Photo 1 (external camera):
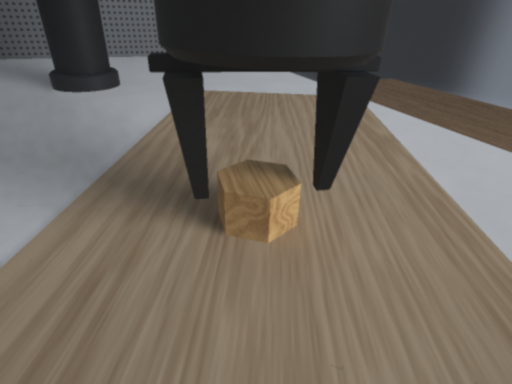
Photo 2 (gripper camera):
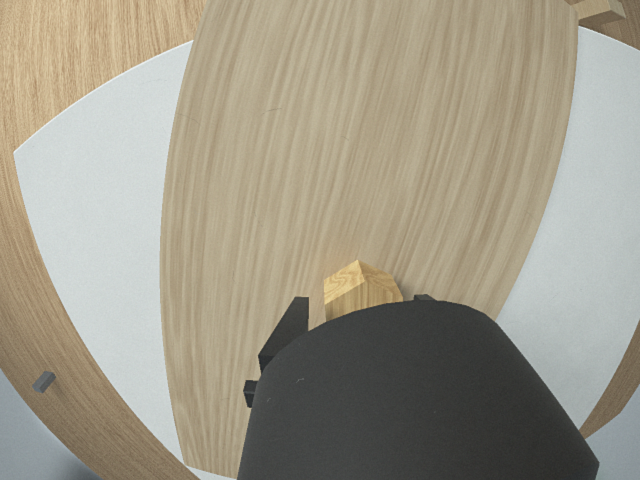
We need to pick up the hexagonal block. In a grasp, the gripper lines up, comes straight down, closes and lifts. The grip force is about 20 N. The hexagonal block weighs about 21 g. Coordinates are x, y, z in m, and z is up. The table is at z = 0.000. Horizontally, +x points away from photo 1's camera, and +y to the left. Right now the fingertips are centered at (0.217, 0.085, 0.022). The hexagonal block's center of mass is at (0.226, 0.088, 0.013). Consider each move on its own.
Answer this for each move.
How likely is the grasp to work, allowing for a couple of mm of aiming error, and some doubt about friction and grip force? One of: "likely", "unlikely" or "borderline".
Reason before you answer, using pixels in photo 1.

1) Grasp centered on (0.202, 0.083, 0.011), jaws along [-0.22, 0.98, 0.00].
Open fingertips: (209, 234) and (320, 221)
Their height above the table: 0.011 m
Way in: clear.
The fingers overlap it by 0.014 m from their tips.
They meet a corner or a slope.
That's too steep for friction to hold.
Answer: unlikely

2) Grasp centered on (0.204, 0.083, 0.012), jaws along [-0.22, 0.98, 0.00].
Open fingertips: (210, 229) and (319, 218)
Their height above the table: 0.012 m
Way in: clear.
The fingers overlap it by 0.014 m from their tips.
They meet a corner or a slope.
That's too steep for friction to hold.
Answer: unlikely
